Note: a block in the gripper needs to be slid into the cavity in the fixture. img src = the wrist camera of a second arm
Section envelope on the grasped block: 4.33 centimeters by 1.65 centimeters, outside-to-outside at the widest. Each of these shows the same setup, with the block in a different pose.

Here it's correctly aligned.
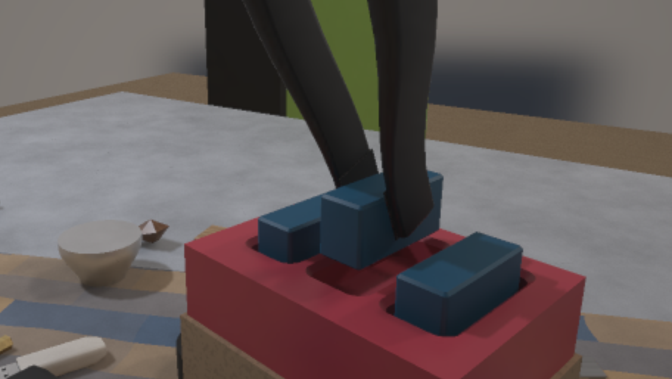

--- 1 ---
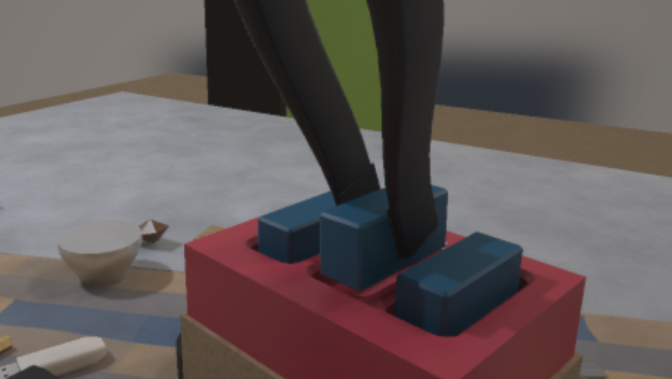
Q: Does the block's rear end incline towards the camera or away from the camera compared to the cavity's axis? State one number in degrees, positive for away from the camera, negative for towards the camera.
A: +1
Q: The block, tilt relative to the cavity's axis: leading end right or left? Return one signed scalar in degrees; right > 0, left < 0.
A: +2
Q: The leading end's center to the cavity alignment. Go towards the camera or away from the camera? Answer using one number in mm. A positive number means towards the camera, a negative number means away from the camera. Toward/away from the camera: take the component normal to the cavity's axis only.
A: -8.7
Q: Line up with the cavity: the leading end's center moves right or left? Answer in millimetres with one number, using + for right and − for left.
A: -1.4
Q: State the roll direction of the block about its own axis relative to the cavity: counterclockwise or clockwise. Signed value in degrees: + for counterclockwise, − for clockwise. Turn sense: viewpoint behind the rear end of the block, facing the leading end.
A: -1

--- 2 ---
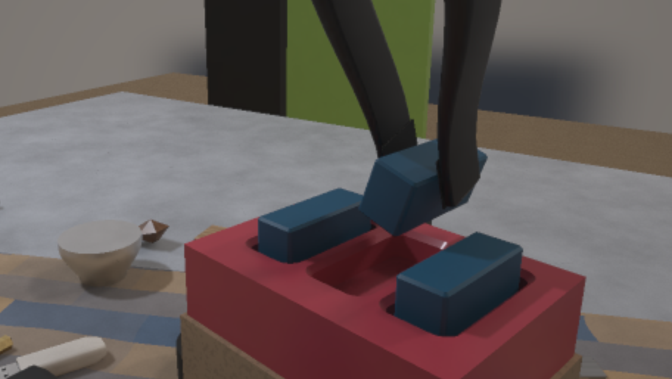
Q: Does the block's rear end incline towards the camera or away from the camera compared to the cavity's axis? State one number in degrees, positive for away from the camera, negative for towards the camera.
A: -11
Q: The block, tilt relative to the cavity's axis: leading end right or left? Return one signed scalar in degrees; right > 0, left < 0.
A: -15
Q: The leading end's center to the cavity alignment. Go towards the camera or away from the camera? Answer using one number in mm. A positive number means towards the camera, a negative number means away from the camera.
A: +14.6
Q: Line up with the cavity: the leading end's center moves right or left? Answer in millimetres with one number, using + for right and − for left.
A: -9.9
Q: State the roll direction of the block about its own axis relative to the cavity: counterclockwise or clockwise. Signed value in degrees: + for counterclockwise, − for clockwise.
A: 0

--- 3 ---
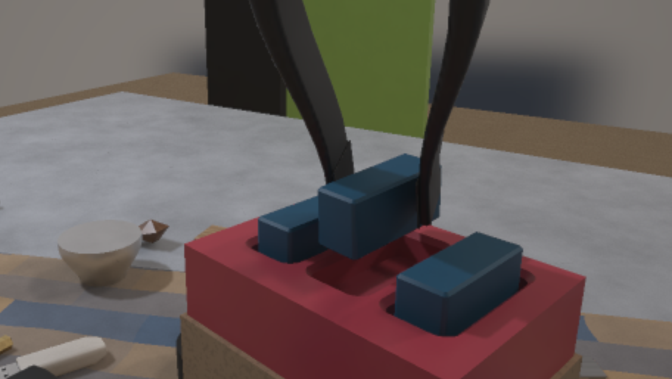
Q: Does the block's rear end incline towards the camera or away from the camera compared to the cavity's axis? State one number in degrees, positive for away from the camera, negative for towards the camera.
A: -3
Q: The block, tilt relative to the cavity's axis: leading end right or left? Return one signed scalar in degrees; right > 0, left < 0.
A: +2
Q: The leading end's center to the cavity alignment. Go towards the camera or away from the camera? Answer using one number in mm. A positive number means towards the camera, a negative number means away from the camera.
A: +7.0
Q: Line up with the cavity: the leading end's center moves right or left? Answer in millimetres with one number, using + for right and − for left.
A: +0.3
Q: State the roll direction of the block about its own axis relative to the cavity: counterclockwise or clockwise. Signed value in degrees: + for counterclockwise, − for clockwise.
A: -4

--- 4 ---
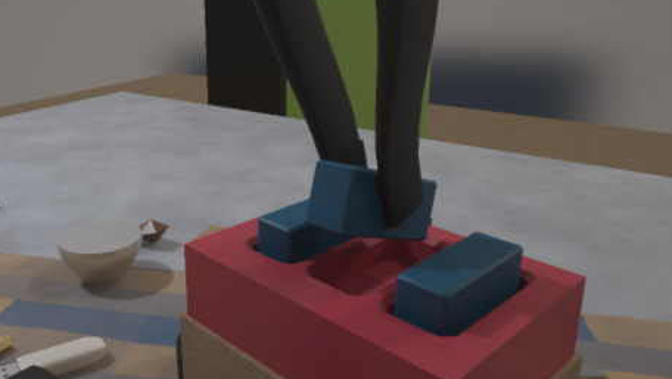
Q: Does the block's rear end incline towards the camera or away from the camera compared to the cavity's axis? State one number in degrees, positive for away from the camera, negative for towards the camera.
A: +17
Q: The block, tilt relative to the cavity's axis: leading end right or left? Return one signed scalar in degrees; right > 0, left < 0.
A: -8
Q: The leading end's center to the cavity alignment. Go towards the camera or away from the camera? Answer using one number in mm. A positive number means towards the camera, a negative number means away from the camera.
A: -3.1
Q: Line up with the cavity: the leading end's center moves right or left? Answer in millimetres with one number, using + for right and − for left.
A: +4.7
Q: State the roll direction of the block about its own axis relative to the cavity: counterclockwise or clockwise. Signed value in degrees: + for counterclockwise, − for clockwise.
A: -3

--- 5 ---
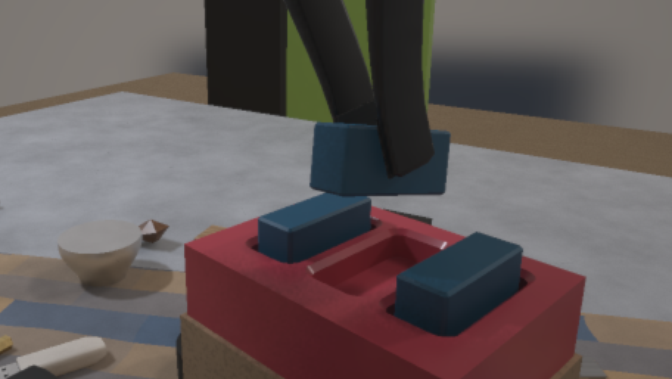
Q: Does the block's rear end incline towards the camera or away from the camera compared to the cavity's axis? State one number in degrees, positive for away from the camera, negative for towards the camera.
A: +13
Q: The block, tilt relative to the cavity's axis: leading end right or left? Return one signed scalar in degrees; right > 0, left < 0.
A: -2
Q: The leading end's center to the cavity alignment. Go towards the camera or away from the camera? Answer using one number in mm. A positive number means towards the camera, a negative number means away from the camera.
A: -3.7
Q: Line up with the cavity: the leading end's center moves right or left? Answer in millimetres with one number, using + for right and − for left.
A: +1.7
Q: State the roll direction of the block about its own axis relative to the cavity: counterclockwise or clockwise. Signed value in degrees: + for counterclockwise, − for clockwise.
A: -10

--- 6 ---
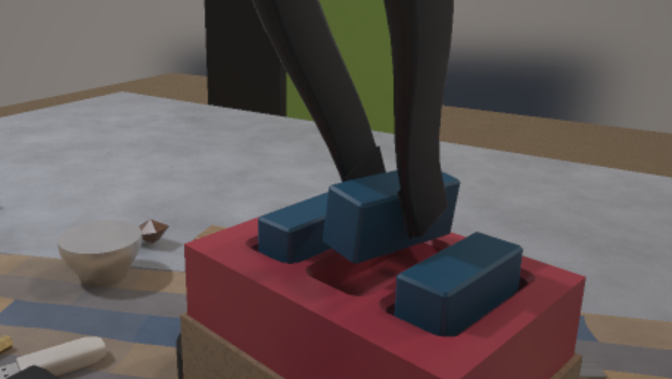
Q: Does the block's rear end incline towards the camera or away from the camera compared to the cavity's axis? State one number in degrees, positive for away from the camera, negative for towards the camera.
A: -4
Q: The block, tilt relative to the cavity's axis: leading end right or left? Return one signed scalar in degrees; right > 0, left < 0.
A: -5
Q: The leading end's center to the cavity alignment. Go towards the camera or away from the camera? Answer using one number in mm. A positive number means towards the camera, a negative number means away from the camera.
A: +2.7
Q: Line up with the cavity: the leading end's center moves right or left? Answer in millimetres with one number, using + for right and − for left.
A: -1.8
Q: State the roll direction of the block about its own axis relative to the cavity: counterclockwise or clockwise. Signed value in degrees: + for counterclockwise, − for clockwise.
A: -9

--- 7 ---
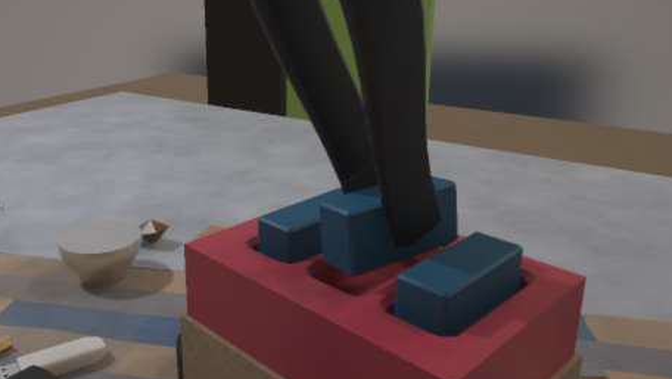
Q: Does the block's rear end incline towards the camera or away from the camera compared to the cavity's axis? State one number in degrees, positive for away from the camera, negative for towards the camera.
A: +3
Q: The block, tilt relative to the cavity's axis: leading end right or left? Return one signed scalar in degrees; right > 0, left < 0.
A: +6
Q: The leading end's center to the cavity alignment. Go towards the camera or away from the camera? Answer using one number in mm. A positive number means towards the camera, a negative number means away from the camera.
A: -2.1
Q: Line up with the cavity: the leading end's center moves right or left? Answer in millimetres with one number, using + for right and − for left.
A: -3.3
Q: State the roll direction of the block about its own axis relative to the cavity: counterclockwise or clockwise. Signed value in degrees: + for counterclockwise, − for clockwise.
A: -13
